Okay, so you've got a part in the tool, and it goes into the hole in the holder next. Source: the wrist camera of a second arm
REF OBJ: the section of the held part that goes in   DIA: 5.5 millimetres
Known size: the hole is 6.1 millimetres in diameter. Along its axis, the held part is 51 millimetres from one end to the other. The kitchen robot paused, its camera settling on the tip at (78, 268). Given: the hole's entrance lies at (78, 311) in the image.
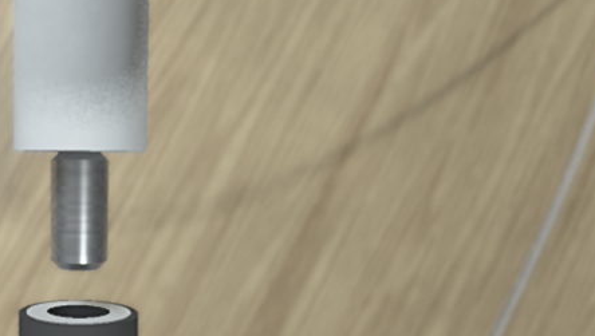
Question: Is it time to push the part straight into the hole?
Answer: Yes. It's lined up and straight, so push it straight in.
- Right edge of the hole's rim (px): (110, 312)
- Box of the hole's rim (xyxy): [46, 305, 110, 318]
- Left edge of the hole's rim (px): (46, 311)
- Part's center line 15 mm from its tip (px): (80, 108)
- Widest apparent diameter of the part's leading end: 40 px
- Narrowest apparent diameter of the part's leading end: 6 px
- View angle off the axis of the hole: 78°
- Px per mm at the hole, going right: 10.5

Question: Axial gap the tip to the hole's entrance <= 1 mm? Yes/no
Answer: No
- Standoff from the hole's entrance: 4.2 mm
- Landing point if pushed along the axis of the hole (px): (78, 311)
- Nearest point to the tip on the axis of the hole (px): (78, 268)
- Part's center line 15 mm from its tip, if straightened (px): (80, 108)
